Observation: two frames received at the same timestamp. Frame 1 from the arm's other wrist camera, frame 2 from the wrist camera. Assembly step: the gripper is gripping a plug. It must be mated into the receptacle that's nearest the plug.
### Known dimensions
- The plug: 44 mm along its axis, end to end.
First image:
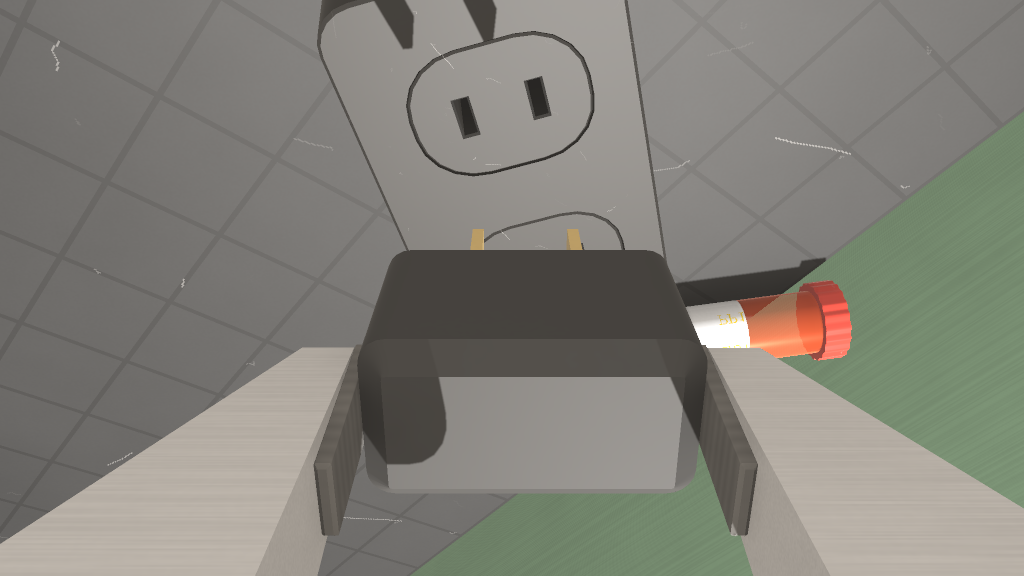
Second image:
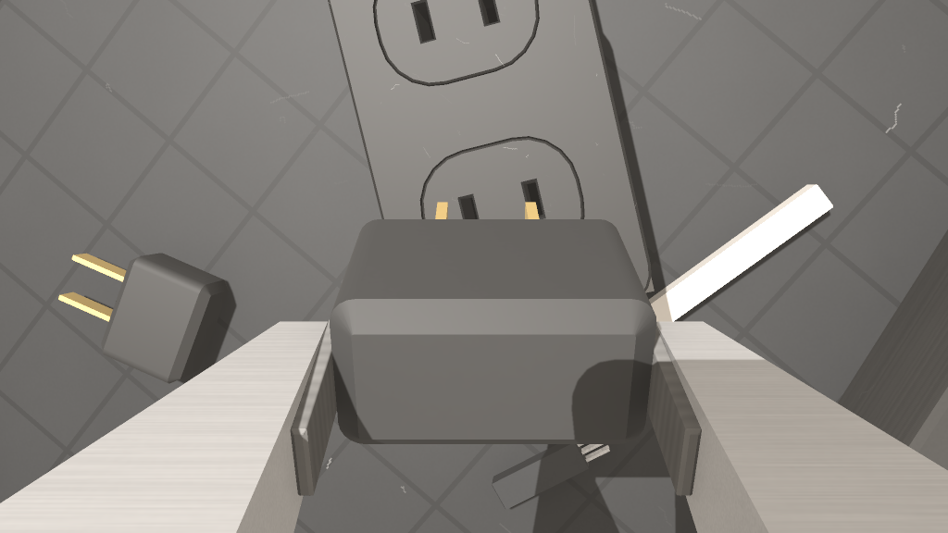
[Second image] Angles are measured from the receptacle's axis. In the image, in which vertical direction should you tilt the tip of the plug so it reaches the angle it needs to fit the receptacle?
Down
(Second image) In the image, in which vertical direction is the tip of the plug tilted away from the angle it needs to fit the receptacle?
Up
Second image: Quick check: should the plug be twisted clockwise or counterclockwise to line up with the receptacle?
counterclockwise
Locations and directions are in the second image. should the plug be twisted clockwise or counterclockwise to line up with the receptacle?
counterclockwise
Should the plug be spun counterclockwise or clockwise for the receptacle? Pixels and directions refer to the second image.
Counterclockwise
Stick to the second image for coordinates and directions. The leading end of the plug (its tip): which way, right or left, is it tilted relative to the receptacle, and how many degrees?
Left, 6°
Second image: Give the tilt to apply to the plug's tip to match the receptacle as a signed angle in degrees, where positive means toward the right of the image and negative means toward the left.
+6°
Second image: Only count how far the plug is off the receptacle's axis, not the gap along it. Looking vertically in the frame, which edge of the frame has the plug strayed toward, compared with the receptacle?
The bottom edge
